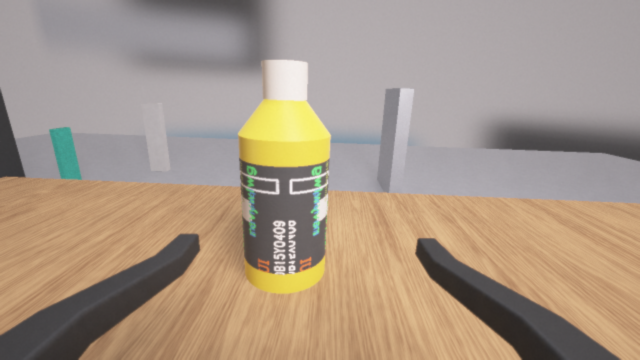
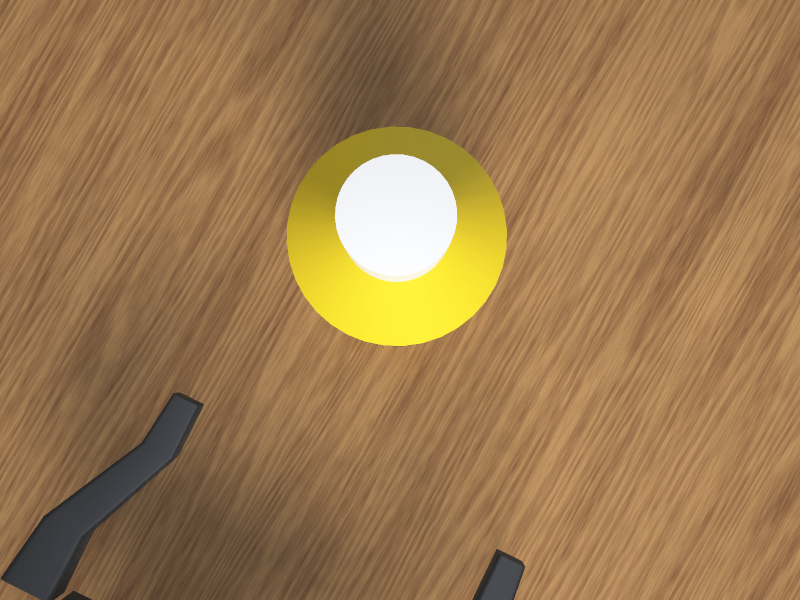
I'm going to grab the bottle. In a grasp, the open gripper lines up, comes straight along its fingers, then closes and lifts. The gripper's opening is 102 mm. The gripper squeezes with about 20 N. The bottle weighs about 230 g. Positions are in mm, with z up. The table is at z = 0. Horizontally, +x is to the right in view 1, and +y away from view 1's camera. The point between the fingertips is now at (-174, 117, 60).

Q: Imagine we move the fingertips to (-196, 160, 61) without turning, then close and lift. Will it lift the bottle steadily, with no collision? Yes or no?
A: No

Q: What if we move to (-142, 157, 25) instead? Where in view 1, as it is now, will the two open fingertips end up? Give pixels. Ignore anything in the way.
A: (280, 261) and (437, 263)

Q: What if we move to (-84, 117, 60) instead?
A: (392, 248) and (602, 252)

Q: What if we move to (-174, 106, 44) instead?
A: (193, 287) and (418, 290)

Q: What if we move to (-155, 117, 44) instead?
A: (241, 273) and (449, 276)
